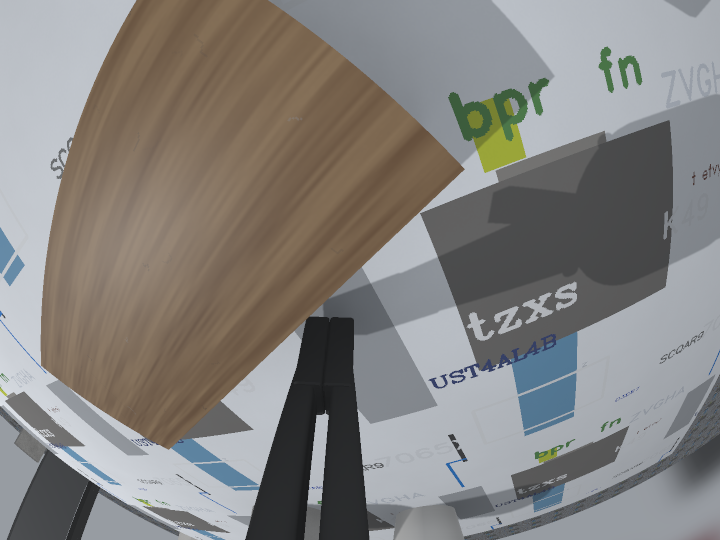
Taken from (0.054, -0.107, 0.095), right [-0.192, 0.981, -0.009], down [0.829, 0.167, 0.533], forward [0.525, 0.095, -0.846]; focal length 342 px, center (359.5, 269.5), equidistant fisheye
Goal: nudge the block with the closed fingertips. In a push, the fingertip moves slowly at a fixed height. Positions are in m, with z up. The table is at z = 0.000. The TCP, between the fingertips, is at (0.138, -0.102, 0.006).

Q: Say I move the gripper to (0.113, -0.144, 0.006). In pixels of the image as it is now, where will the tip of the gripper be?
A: (213, 253)

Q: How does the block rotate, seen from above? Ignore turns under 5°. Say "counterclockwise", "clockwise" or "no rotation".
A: no rotation
